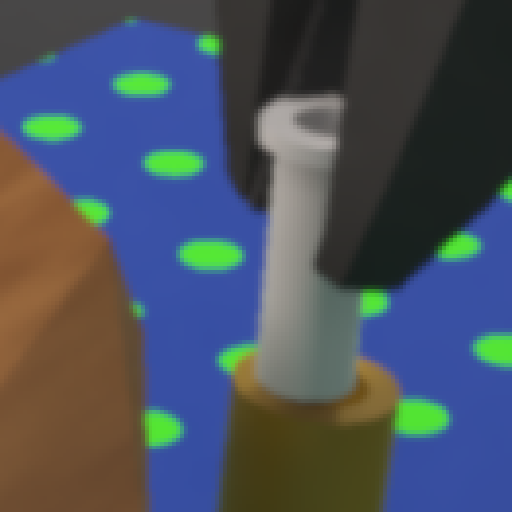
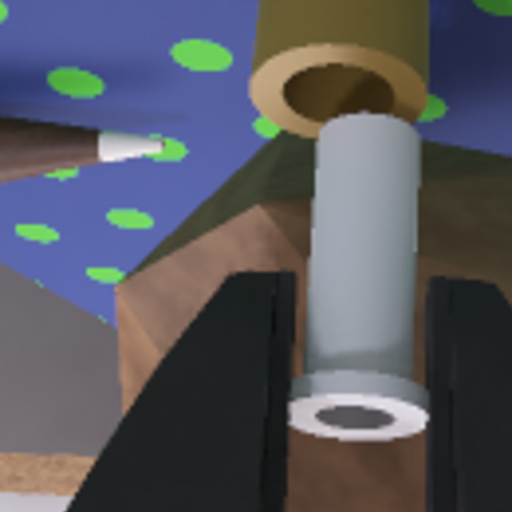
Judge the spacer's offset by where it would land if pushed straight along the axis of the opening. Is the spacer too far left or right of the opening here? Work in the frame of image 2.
right

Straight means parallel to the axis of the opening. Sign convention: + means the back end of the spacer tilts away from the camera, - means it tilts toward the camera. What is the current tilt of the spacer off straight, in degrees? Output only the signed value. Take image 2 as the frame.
+2

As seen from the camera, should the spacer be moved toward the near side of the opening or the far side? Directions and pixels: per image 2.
near
